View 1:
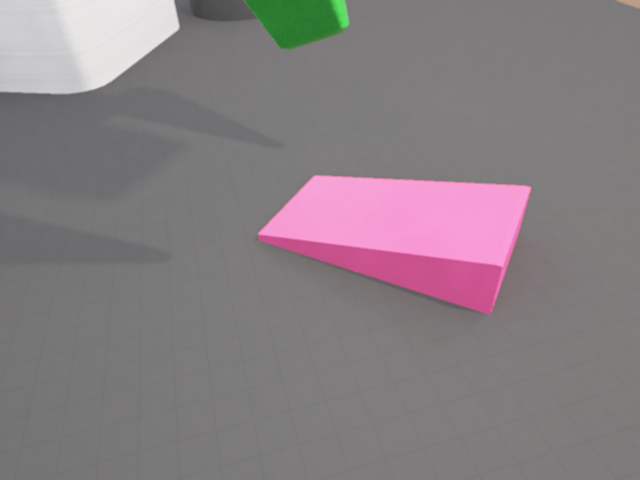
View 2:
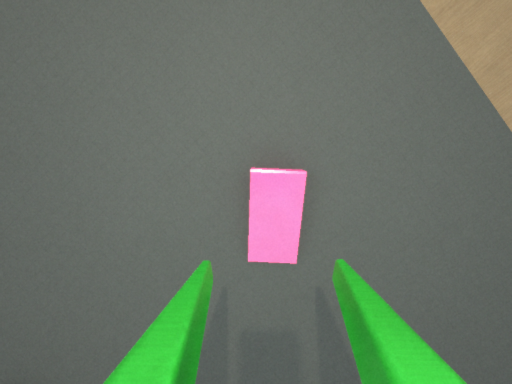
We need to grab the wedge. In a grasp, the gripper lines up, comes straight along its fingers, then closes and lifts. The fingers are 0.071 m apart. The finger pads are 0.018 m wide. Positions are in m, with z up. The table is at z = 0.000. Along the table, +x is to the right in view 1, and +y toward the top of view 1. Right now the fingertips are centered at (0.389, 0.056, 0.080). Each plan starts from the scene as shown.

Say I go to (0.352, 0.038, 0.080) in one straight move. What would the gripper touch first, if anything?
Nothing

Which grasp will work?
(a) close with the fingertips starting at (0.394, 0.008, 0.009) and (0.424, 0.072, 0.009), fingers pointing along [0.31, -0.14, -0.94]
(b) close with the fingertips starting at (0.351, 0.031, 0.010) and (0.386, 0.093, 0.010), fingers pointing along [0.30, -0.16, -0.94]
(a)

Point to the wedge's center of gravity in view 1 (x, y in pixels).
(416, 229)

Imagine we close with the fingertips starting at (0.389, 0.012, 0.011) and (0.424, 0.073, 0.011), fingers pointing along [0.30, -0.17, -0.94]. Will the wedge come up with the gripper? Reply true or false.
true

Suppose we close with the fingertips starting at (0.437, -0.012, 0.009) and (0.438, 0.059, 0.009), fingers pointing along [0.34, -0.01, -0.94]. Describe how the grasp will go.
It slips out as the fingers close.
